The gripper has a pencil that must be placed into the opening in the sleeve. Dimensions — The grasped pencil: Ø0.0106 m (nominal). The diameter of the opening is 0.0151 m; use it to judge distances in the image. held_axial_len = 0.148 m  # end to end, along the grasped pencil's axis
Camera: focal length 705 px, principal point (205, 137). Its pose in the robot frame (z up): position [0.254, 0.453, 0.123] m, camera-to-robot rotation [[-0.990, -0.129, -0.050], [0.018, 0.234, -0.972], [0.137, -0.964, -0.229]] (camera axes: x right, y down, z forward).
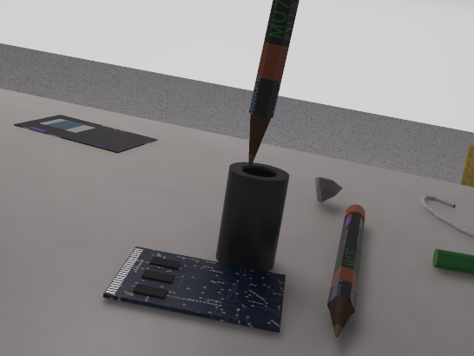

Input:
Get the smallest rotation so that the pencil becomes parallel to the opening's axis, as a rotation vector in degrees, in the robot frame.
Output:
[-1, 3, 0]

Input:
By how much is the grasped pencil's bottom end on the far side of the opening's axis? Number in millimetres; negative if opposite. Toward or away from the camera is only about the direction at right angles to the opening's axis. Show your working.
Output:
Leading end at (249, 166), opening at (259, 171)
Gap along the axis ≈ 1.5 mm
Pushed straight in, it lands at (249, 169)
Its miss has a component of 0.5 px toward the camera
Scale that way ≈ 0.61 px/mm
Offset = 0.5 / 0.61 = 0.8 mm
=> -0.8

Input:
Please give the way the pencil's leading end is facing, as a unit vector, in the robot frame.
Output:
[0.06, 0.01, -1.00]

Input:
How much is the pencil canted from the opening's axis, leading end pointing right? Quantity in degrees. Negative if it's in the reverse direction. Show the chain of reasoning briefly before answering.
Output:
Leading end at (249, 166)
50 mm back along its center line: (274, 53)
If it were straight, that would be at (267, 52)
The difference has a component of 6.6 px right
At about 2.39 px/mm, that's 6.6 / 2.39 = 2.8 mm
Its back end leans asin(2.8 / 50) = 3° that way, so its leading end points left
=> -3
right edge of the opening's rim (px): (276, 173)
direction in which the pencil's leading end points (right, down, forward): [-0.19, 0.96, 0.21]
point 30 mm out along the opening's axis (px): (270, 103)
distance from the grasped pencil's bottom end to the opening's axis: 4.5 mm
